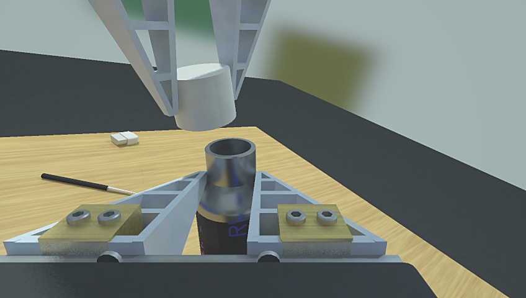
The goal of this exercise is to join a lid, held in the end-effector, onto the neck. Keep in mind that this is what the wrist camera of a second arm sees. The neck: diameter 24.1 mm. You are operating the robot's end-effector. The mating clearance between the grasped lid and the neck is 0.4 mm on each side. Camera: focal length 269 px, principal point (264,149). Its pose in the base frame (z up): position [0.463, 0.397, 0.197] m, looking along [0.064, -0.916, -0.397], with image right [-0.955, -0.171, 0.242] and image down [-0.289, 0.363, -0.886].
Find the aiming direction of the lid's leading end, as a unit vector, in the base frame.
[-0.29, -0.15, -0.94]
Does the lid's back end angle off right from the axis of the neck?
No
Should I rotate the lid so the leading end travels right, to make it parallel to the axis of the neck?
No
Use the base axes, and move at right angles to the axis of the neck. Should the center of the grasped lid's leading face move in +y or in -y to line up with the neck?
+y
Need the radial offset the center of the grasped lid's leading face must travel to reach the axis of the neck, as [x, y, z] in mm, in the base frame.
[-12.1, 4.7, 2.8]
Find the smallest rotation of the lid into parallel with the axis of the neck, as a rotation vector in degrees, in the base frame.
[6, -3, -1]
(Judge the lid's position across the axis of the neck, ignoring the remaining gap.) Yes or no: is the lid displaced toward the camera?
No
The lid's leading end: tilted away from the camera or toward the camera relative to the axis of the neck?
Away
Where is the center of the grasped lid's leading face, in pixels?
(206,118)
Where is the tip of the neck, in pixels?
(230,146)
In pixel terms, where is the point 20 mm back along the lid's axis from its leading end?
(198,76)
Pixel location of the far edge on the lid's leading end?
(206,108)
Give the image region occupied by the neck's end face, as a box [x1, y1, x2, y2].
[205, 137, 254, 157]
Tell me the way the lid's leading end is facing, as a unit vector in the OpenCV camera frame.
[0.08, 0.86, 0.50]
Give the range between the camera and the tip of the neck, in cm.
12.8 cm
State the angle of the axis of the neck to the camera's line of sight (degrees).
67 degrees
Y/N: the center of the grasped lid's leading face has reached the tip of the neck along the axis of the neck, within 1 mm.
No
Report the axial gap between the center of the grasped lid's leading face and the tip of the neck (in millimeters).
11.6 mm
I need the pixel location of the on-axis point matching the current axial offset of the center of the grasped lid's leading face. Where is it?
(229,123)
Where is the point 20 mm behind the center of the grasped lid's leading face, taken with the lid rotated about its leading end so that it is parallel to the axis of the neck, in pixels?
(203,75)
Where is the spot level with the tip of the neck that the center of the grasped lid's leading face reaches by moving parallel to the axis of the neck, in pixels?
(208,141)
